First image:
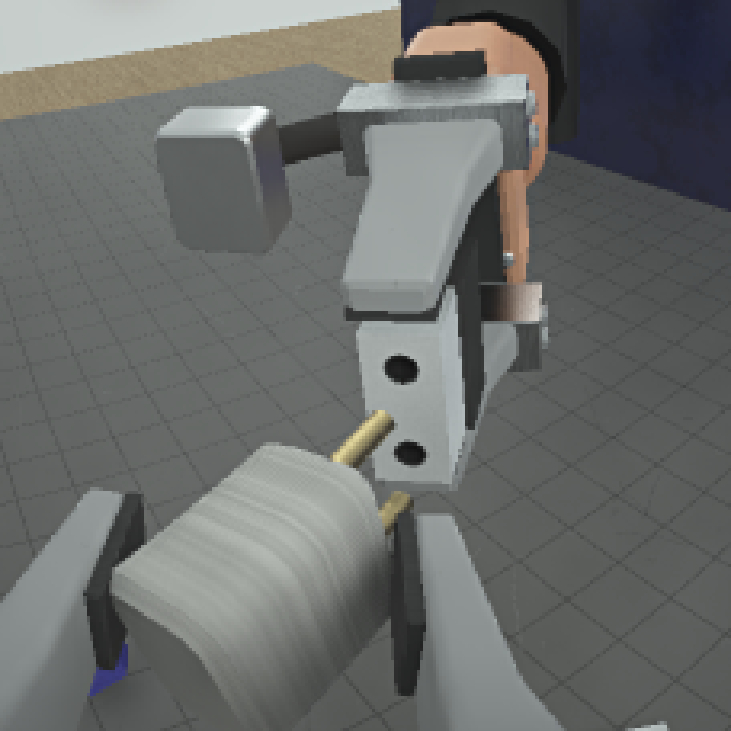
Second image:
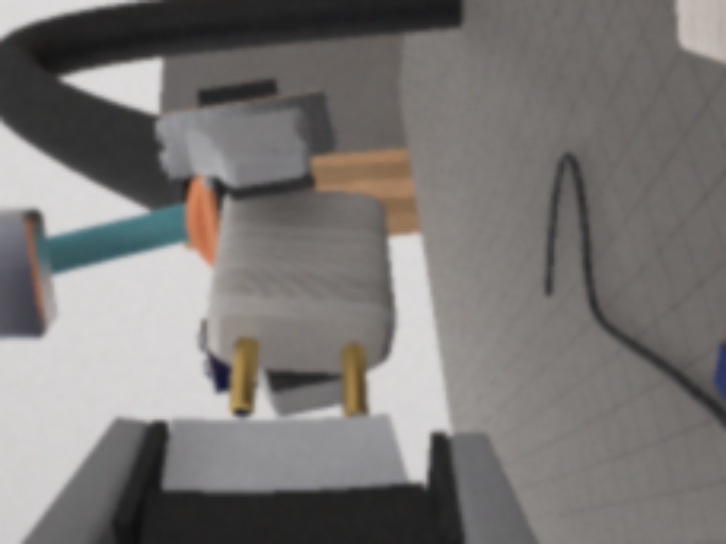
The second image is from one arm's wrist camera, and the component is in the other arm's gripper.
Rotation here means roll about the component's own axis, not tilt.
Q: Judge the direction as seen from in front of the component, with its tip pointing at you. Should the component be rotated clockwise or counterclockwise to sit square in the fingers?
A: Counterclockwise

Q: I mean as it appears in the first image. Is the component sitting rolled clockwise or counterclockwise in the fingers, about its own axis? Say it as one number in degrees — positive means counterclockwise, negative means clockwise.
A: 17

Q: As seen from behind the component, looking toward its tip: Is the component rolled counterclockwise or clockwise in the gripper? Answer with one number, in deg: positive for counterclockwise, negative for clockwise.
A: 17
